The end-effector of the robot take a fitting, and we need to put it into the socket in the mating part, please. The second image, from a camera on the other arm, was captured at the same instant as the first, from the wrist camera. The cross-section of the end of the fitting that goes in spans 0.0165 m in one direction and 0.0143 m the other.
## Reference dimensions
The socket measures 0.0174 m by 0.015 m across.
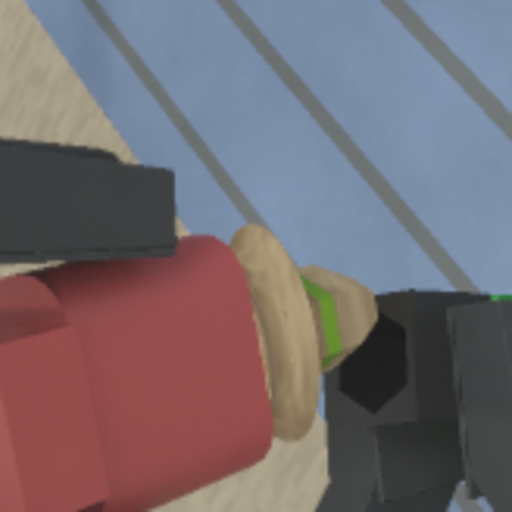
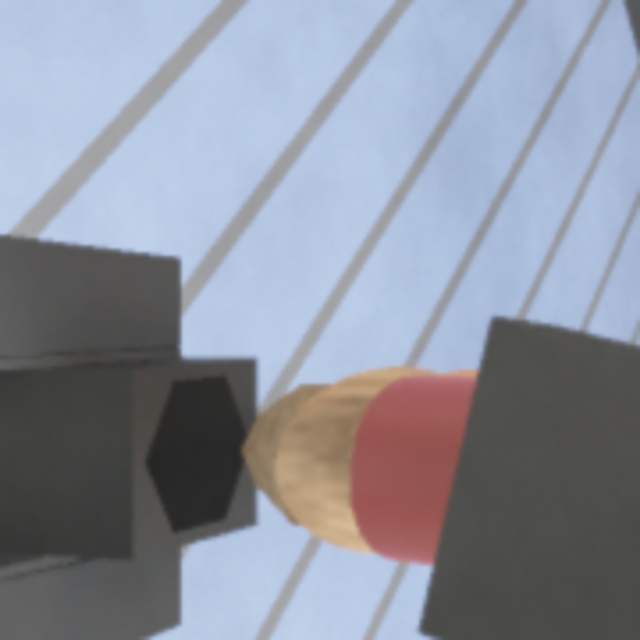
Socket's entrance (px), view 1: (371, 359)
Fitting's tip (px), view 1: (357, 305)
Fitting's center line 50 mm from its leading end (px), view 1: (73, 399)
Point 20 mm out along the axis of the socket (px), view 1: (271, 360)
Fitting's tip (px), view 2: (273, 448)
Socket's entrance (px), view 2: (200, 452)
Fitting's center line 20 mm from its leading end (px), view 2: (415, 460)
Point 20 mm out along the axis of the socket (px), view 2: (378, 458)
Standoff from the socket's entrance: 3.0 mm
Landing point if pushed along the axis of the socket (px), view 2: (249, 448)
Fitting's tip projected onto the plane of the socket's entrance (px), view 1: (371, 305)

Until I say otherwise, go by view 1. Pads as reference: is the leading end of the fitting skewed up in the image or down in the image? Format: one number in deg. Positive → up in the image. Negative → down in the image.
9

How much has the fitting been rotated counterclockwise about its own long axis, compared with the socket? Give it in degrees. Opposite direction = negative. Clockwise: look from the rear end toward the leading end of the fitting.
-5

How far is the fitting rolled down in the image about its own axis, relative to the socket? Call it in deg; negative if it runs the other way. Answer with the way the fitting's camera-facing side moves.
5

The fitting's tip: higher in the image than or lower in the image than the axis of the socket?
Higher

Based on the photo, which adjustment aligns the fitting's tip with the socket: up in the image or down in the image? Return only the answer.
Down

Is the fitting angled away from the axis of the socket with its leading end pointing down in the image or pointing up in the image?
Up

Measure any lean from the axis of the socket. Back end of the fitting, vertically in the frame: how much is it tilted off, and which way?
15°, down

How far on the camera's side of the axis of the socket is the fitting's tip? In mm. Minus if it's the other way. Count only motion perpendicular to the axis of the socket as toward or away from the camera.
-0.4

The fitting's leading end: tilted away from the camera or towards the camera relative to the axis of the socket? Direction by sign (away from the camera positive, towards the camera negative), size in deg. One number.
2

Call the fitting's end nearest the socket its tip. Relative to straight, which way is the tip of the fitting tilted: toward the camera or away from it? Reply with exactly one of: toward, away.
away
